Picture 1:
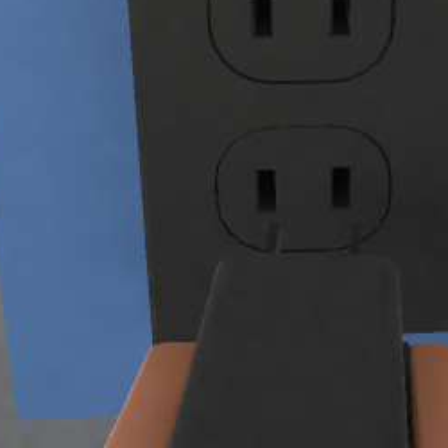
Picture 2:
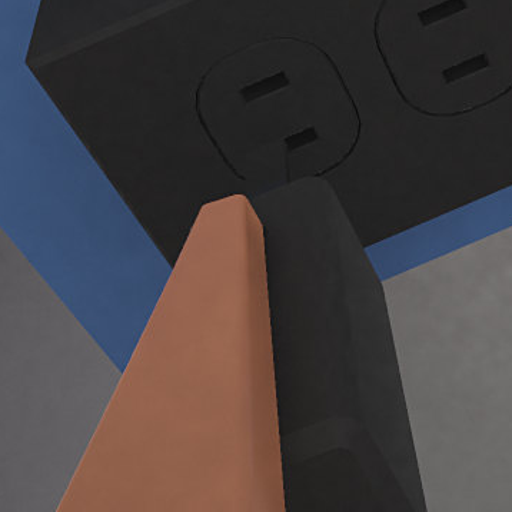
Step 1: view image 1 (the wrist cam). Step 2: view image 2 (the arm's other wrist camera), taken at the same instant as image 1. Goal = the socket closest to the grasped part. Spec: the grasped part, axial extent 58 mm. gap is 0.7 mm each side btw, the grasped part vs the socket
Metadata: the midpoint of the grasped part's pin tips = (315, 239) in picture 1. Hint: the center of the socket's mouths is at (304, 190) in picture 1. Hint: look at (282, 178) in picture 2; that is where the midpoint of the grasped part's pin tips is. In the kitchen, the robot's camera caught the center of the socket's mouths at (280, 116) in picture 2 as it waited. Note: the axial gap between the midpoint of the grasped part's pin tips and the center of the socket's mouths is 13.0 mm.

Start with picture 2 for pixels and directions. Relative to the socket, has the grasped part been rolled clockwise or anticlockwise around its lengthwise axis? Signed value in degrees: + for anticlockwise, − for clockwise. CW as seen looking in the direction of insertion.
0

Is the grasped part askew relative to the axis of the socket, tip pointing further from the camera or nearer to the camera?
further

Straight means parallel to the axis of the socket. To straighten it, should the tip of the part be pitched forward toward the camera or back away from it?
The tip should be pitched forward toward the camera.

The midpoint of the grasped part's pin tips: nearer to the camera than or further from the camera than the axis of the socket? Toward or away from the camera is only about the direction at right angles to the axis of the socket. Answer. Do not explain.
further

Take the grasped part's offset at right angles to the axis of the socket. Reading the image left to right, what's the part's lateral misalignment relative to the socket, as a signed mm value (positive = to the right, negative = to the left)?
-1 mm

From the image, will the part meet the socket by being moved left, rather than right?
No

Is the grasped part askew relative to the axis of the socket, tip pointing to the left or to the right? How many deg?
right, 3 degrees

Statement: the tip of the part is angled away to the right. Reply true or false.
true

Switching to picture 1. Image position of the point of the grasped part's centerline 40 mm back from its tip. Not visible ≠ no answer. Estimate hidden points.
(297, 431)

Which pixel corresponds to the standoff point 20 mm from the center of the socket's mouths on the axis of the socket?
(306, 254)

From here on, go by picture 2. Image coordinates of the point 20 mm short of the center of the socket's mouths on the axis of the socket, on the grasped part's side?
(293, 197)

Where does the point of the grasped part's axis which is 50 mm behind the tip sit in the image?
(303, 467)

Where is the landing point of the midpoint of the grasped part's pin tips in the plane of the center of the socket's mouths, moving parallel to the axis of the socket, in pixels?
(274, 127)

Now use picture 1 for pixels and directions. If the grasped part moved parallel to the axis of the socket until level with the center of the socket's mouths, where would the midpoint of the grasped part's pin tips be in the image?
(314, 198)
